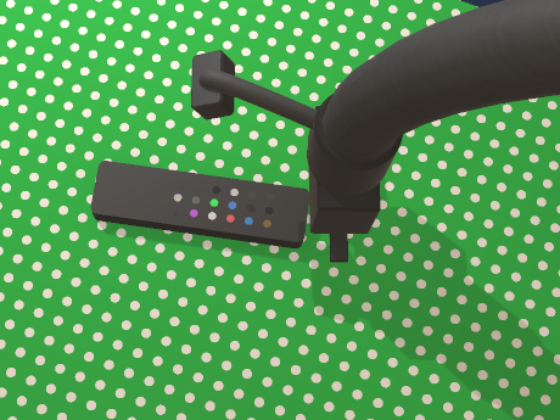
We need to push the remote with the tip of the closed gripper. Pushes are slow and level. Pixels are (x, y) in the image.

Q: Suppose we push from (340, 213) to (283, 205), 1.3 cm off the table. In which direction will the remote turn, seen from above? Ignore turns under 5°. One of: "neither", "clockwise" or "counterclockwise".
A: neither
